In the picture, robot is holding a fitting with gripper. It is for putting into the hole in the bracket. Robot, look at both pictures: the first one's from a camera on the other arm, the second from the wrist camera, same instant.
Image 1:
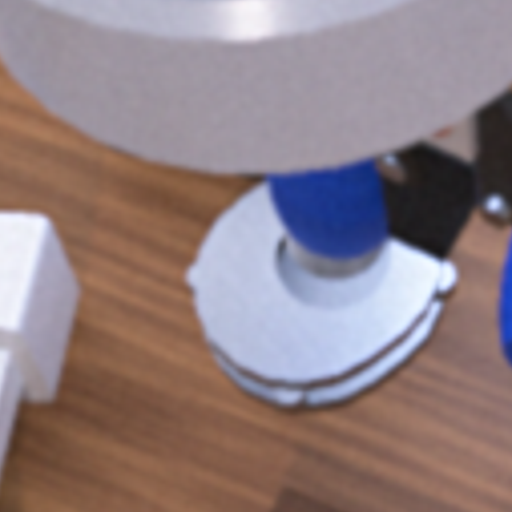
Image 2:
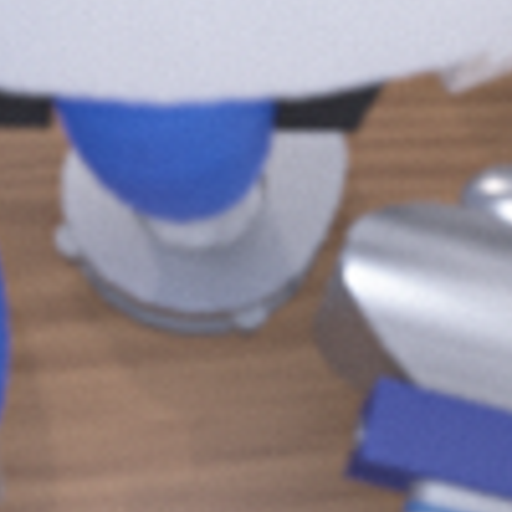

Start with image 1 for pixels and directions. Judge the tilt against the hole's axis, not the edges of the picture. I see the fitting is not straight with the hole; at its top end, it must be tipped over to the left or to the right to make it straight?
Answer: It must be tipped to the left.

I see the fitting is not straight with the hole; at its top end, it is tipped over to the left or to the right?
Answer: It is tipped to the right.

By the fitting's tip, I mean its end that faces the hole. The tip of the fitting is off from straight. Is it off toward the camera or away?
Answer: away

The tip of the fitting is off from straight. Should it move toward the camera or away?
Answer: toward
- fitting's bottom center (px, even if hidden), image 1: (335,233)
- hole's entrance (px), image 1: (333,255)
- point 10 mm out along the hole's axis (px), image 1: (327,224)
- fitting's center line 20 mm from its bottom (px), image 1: (342,178)
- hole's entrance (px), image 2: (195,183)
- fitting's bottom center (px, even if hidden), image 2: (201,189)
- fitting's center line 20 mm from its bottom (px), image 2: (176,119)
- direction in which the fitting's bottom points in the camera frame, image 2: [0.18, 0.34, 0.92]
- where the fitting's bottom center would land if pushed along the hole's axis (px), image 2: (200,199)
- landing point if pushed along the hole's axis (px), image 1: (336,243)

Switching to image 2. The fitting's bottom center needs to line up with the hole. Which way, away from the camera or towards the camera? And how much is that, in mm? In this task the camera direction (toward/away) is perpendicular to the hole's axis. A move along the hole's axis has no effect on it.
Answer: away, 2 mm
